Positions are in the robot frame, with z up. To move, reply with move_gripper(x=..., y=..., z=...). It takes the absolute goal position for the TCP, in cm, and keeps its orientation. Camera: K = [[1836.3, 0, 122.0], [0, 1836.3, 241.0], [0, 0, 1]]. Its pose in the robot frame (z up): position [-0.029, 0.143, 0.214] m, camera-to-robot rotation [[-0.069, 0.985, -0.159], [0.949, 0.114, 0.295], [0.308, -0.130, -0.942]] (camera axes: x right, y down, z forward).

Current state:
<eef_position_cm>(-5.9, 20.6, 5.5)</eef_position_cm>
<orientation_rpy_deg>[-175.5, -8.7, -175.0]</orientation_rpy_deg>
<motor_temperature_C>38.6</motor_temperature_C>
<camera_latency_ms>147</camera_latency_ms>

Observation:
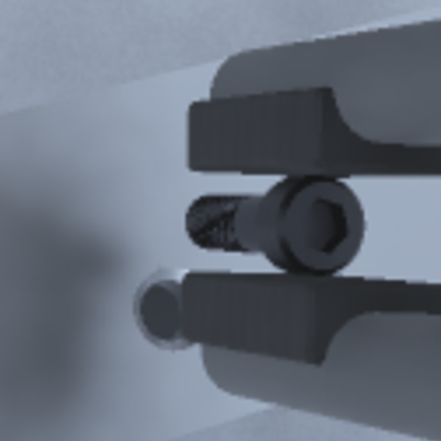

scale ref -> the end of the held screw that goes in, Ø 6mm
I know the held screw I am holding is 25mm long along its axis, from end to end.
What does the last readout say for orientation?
[-175.5, -8.7, -175.0]
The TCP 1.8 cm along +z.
move_gripper(x=-5.9, y=20.6, z=7.3)
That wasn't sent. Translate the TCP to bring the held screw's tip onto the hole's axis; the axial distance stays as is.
move_gripper(x=-5.2, y=20.8, z=5.5)
